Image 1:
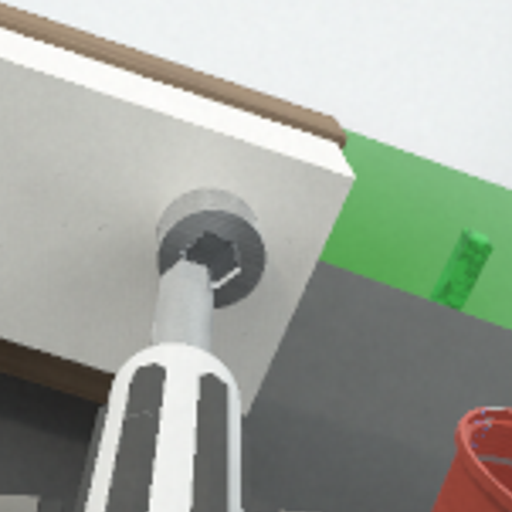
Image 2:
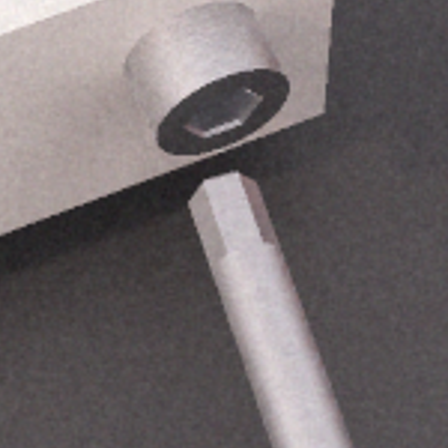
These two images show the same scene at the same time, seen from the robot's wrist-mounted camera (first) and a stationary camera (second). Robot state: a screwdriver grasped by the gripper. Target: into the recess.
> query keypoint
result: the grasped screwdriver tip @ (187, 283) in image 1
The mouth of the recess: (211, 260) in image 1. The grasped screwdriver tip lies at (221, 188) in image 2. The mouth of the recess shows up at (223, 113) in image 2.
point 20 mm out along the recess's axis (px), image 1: (221, 316)
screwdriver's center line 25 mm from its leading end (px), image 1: (180, 346)
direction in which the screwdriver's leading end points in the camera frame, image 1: [0.12, -0.30, 0.95]
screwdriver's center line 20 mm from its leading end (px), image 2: (275, 342)
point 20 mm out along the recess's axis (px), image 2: (295, 259)
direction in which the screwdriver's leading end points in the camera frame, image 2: [-0.26, -0.74, 0.62]
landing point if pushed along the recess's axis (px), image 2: (193, 131)
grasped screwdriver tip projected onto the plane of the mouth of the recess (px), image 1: (185, 262)
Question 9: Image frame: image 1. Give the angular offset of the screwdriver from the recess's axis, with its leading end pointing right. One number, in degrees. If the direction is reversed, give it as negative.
4
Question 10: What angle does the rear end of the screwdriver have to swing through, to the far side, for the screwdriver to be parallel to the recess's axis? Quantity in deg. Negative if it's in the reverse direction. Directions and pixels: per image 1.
6
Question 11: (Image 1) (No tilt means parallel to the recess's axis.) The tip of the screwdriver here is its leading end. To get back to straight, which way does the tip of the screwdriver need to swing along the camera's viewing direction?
Toward the camera
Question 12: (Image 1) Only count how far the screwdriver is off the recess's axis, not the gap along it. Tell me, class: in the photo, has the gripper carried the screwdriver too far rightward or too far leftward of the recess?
It has carried it too far leftward.
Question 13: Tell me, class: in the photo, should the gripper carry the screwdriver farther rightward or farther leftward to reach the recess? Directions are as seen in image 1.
It should carry it farther rightward.
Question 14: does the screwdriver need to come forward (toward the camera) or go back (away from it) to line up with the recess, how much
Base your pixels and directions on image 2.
forward, 0.9 mm
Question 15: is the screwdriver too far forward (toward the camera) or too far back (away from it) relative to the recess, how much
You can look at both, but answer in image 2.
too far back, 0.9 mm
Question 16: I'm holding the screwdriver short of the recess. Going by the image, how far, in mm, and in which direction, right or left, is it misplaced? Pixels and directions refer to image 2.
4.0 mm, left
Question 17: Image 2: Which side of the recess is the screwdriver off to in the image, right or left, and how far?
Left, 4.0 mm
